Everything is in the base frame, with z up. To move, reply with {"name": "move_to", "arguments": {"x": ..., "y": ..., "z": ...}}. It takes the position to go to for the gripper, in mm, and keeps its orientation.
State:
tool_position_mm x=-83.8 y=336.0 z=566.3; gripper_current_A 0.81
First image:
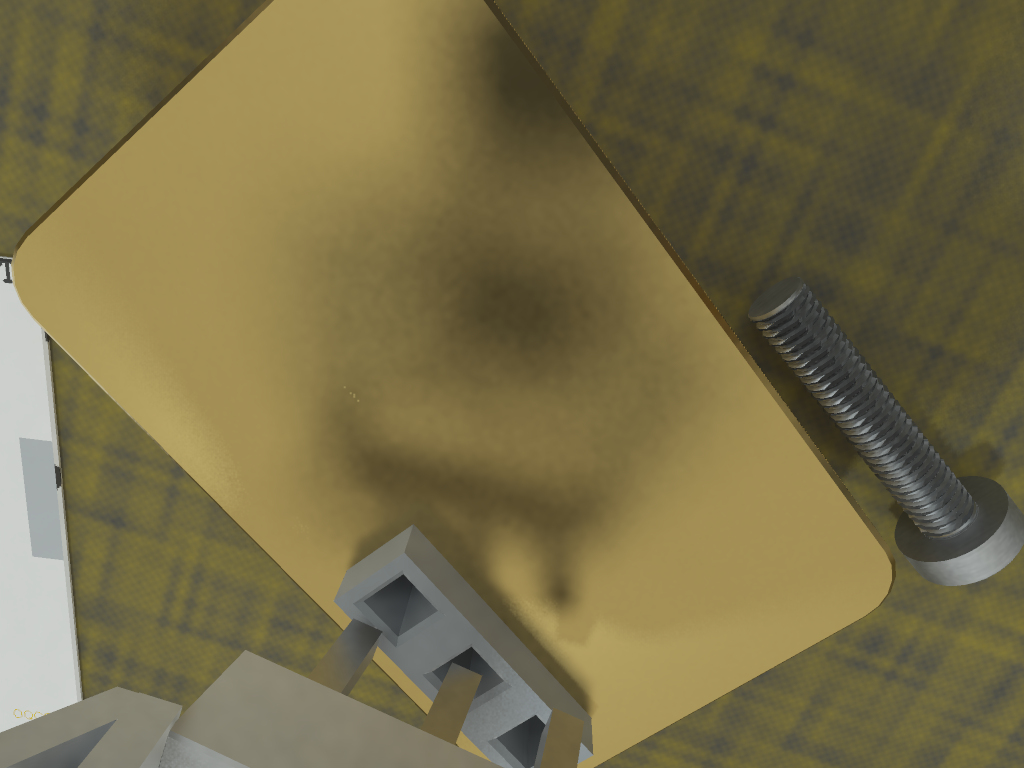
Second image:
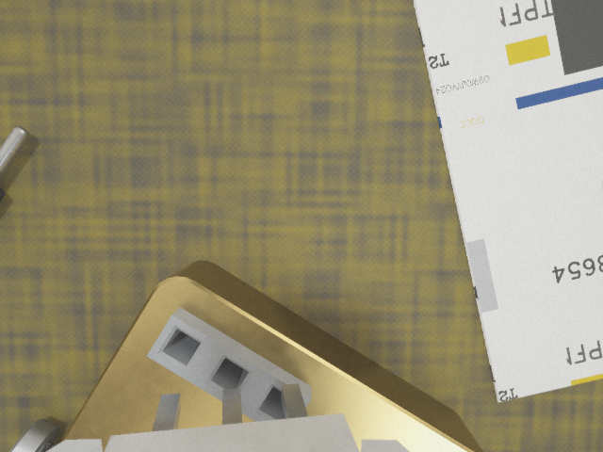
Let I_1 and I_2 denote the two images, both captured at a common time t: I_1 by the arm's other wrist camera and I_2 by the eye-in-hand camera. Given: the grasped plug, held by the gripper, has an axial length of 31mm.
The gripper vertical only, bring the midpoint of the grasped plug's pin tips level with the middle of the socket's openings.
{"name": "move_to", "arguments": {"x": -83.8, "y": 336.0, "z": 562.7}}
